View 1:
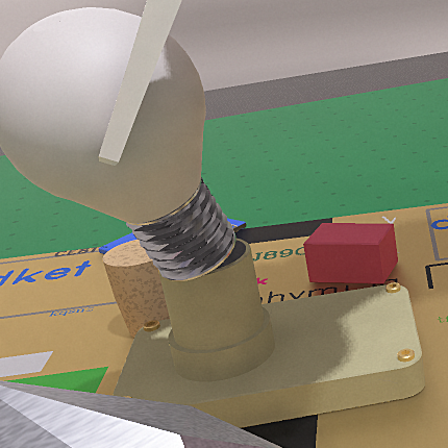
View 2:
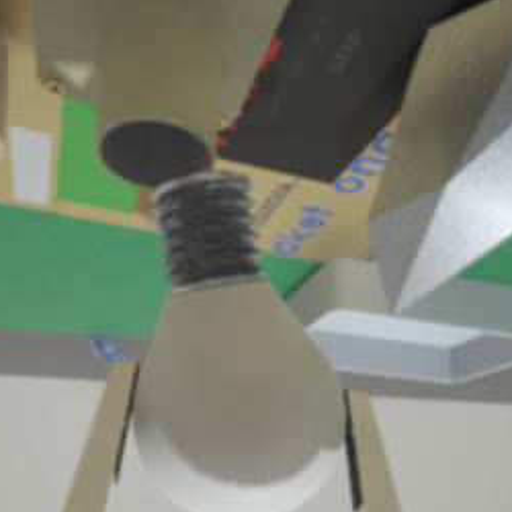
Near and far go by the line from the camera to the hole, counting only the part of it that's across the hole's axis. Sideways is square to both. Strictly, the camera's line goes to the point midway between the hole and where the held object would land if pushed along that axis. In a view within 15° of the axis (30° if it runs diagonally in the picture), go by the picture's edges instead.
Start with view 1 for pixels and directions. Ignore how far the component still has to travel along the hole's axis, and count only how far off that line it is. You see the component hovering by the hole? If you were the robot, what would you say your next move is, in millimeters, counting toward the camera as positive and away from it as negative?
-11.6 mm

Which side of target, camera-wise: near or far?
Near.

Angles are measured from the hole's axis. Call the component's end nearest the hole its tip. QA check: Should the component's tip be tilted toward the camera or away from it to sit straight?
The tip should be tilted 14° toward the camera.

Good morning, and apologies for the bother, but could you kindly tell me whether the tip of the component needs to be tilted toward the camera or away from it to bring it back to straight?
Toward

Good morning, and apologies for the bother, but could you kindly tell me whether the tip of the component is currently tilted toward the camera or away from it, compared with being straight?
Away

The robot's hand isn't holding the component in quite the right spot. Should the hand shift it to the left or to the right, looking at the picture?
It should shift it to the right.

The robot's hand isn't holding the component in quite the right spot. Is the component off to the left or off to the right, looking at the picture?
It's off to the left.

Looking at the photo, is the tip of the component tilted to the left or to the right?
To the right.
